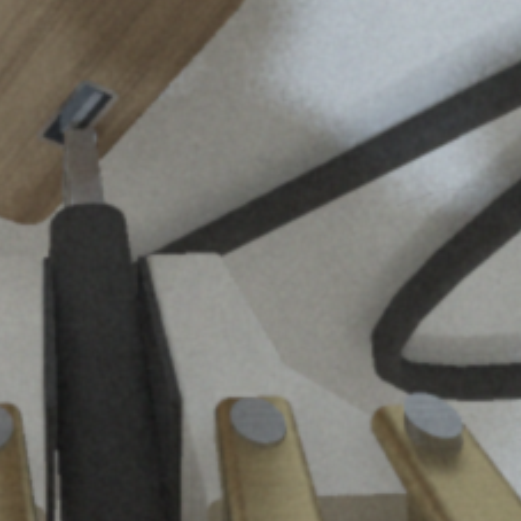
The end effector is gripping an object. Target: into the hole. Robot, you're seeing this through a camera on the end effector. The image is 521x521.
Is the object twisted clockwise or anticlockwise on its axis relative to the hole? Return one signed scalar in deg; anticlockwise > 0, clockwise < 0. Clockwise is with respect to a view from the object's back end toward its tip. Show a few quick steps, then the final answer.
Across its tip, its midline runs from (63, 158) to (93, 157)
Matched to the hole, that would run from (65, 152) to (91, 162)
So it's rolled about 30° anticlockwise
=> +30

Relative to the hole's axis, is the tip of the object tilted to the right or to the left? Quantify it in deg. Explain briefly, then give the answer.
Tip at (78, 157)
30 mm back along its center line: (102, 404)
If it were straight, that would be at (90, 409)
The difference has a component of 11.7 px to the right
At about 9.25 px/mm, that's 11.7 / 9.25 = 1.3 mm
Its back end leans asin(1.3 / 30) = 2° that way, so its tip points to the left
=> left, 2°

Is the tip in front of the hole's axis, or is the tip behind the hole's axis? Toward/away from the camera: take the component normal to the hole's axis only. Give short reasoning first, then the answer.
Tip at (78, 157), hole at (76, 116)
Gap along the axis ≈ 3.7 mm
Pushed straight in, it lands at (77, 135)
Its miss has a component of 19.5 px away from the viewer
Scale that way ≈ 4.66 px/mm
Offset = 19.5 / 4.66 = 4.2 mm
=> behind

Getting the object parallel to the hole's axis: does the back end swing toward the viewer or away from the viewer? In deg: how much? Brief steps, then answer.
Tip at (78, 157)
30 mm back along its center line: (102, 404)
If it were straight, that would be at (90, 409)
The difference has a component of 3.1 px toward the viewer
At about 4.9 px/mm, that's 3.1 / 4.9 = 0.6 mm
Its back end leans asin(0.6 / 30) = 1° that way, so its tip points away from the viewer
=> away, 1°

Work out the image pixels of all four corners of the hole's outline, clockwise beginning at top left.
(85, 83), (113, 95), (69, 147), (41, 136)

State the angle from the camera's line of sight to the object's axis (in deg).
52°

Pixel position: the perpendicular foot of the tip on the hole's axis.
(78, 137)

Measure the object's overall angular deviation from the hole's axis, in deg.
3°
